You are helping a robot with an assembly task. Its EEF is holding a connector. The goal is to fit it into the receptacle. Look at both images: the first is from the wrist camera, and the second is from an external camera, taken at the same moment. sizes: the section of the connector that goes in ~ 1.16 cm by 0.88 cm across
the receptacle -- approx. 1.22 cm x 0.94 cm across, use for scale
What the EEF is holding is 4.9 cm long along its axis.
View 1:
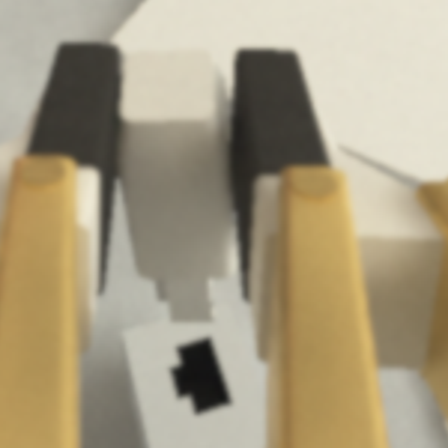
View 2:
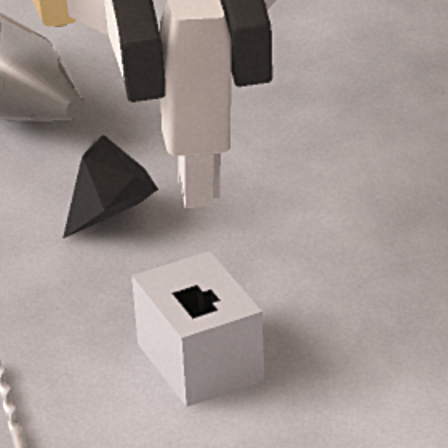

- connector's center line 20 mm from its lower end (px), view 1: [183, 215]
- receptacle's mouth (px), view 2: [194, 301]
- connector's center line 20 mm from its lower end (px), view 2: [195, 121]
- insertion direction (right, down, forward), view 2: [-0.01, 0.76, 0.66]
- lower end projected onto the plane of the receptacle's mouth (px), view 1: [193, 378]
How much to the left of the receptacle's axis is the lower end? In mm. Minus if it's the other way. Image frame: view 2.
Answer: -2
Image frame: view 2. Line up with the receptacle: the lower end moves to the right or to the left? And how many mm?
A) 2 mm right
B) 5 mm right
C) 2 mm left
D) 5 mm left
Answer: C
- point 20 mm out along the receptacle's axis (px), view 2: [190, 235]
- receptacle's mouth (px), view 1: [203, 374]
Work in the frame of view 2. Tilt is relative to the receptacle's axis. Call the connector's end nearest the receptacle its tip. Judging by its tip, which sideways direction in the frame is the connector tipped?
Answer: Left
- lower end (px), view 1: [191, 286]
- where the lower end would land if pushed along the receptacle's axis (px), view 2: [201, 298]
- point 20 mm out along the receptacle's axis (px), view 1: [203, 317]
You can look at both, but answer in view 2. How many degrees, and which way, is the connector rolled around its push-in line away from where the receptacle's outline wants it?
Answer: 17° clockwise.
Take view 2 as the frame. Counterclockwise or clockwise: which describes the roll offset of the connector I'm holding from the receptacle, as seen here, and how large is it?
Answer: Clockwise, 17°.
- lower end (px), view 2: [195, 194]
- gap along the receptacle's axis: 31 mm
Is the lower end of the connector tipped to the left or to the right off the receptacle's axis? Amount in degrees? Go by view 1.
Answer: right, 3 degrees
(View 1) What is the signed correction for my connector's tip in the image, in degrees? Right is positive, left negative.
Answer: -3°
